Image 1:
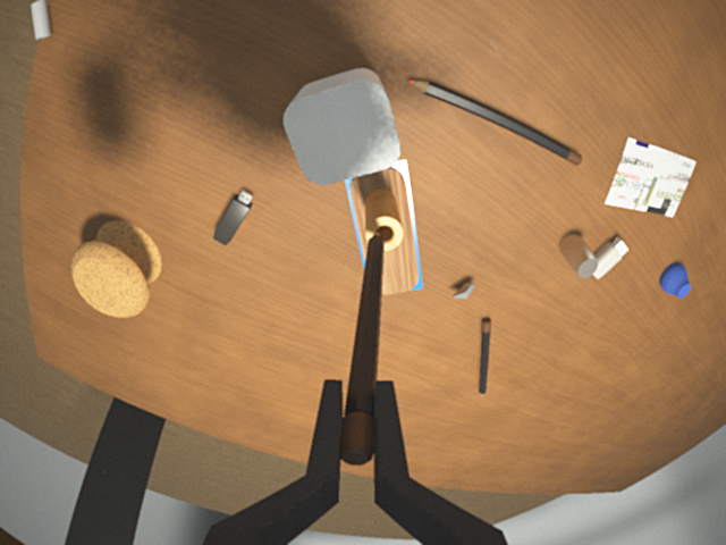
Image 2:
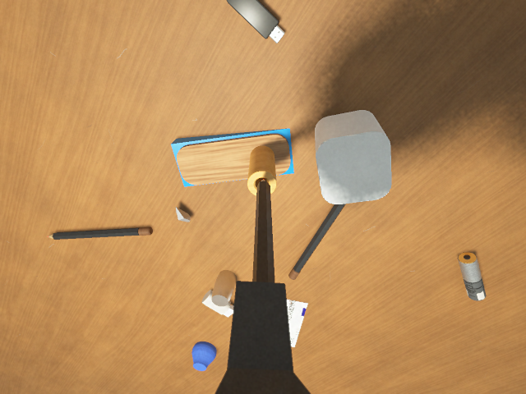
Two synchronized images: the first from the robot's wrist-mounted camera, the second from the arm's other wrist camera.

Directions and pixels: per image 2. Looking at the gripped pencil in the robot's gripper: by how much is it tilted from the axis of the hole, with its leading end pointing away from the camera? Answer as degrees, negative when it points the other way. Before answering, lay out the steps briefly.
If it were straight, the gripped pencil would be seen about 28° from end-on
It's seen about 23° from end-on
Its back end leans 28 - 23 = 5° towards the camera, so its leading end points away from the camera
Answer: 5
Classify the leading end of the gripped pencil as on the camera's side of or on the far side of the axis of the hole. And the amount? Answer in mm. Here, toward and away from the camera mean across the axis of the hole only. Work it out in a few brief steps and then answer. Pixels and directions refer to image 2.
Image 2: leading end at (263,179), hole at (262,184)
Image 1: leading end at (377,233), hole at (384,234)
Let g be the gap along the axis, d the offset away from image 2's camera, and s the offset to the right in image 2
s ≈ 1.0 mm
In image 2 it looks -3.1 mm out along the axis: 0.48 g + 0.88 d = -3.1
In image 1 it looks -3.5 mm across the axis (right is positive): 1.0 d + 0.09 s = -3.5
Solving: g = 0.1 mm, d = -3.6 mm
Answer: camera's side, 3.6 mm
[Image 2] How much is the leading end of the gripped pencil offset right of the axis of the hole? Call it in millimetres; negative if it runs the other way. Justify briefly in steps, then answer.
Leading end at (263,179), hole at (262,184)
Gap along the axis ≈ 0.2 mm
Pushed straight in, it lands at (263,179)
Its miss has a component of 1.5 px right
Scale that way ≈ 1.53 px/mm
Offset = 1.5 / 1.53 = 1.0 mm
Answer: 1.0
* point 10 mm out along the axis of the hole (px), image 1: (385,243)
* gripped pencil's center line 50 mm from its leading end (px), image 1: (372,287)
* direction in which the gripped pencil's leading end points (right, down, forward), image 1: [0.07, -0.51, 0.85]
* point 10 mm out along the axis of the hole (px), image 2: (261,192)
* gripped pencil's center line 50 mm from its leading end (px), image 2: (263,219)
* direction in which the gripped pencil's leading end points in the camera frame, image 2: [0.00, -0.45, 0.89]
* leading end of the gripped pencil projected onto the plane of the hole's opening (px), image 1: (377,232)
